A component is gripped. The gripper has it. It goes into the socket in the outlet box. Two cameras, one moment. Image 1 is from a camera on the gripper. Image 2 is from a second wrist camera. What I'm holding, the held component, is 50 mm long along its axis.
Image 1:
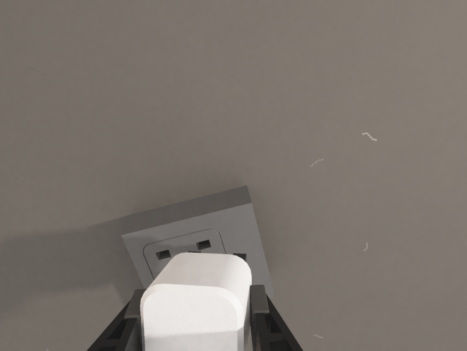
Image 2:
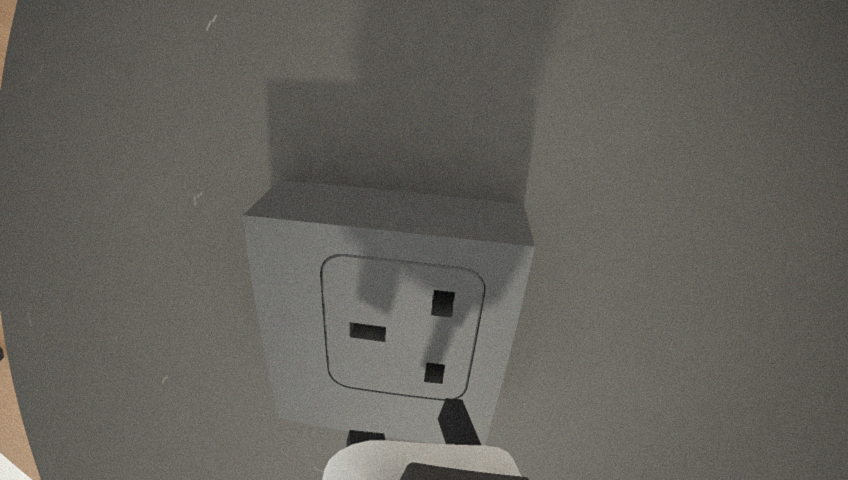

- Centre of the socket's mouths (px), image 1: (188, 264)
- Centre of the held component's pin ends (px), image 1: (217, 274)
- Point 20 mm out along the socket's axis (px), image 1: (186, 289)
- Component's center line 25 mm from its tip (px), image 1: (206, 301)
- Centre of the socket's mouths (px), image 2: (398, 336)
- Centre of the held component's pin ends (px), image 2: (396, 439)
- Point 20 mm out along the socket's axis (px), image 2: (384, 398)
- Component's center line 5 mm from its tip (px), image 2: (399, 454)
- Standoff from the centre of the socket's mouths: 17.9 mm
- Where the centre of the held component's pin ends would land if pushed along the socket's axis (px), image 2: (406, 384)
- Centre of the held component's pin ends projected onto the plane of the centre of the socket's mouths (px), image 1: (216, 252)
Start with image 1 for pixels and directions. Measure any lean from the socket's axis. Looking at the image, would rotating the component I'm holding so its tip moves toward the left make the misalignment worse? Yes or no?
No
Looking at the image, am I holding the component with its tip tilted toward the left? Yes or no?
No
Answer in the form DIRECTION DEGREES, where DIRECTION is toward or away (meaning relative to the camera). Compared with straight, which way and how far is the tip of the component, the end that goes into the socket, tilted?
away 13
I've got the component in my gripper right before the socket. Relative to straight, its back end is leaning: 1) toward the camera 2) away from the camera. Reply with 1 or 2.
1
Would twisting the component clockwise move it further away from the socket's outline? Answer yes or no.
Yes
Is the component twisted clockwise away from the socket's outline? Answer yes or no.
Yes
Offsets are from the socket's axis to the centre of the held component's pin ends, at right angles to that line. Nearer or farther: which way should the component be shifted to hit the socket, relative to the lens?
Farther
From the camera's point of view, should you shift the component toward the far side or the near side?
The far side
